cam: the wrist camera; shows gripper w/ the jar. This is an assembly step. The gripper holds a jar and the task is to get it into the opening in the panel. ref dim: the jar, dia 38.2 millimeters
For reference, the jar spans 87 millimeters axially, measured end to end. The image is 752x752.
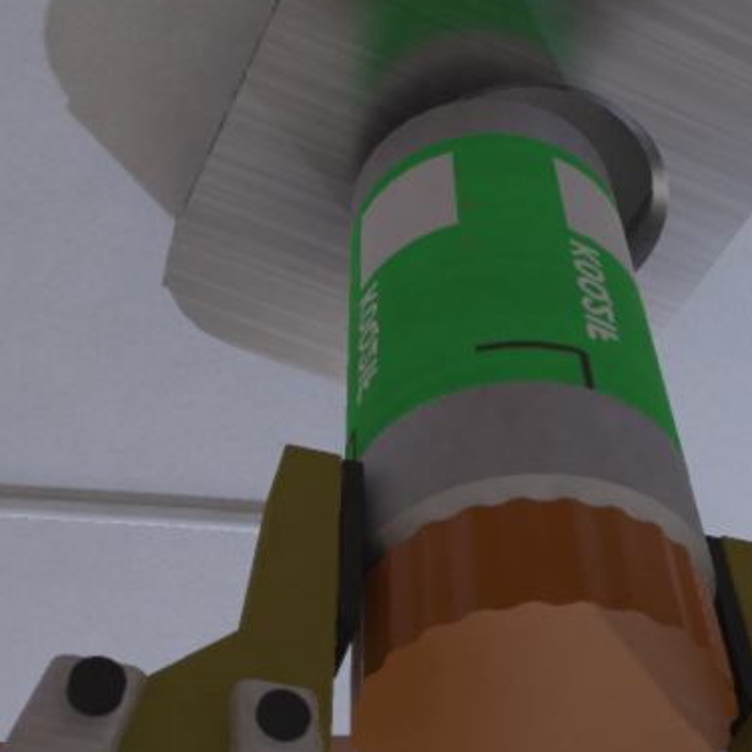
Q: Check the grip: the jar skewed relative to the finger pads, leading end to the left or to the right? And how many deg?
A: Left, 1°
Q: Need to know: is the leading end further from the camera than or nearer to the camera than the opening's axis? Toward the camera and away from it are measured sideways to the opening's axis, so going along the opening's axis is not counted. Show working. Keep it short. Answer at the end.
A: Leading end at [480, 204], opening at [524, 209]
Gap along the axis ≈ 3.8 mm
Pushed straight in, it lands at [479, 191]
Its miss has a component of 24.4 px nearer to the camera
Scale that way ≈ 5.53 px/mm
Offset = 24.4 / 5.53 = 4.4 mm
Answer: Nearer
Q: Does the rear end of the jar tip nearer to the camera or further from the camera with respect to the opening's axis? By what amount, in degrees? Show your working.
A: If it were straight, the jar would be seen about 33° from end-on
It's seen about 34° from end-on
Its rear end leans 34 - 33 = 1° further from the camera, so its leading end points nearer to the camera
Answer: Further, 1°
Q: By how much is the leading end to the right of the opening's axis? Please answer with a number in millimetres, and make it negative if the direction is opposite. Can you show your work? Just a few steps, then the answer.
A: Leading end at [480, 204], opening at [524, 209]
Gap along the axis ≈ 3.8 mm
Pushed straight in, it lands at [479, 191]
Its miss has a component of 42.1 px to the left
Scale that way ≈ 6.64 px/mm
Offset = 42.1 / 6.64 = 6.3 mm
Answer: -6.3
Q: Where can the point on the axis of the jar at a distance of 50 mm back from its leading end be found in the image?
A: [509, 445]
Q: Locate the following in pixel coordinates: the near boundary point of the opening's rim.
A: [509, 95]
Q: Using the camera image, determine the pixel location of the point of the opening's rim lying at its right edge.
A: [655, 191]
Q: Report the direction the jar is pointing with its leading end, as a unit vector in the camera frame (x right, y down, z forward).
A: [0.00, -0.58, 0.82]
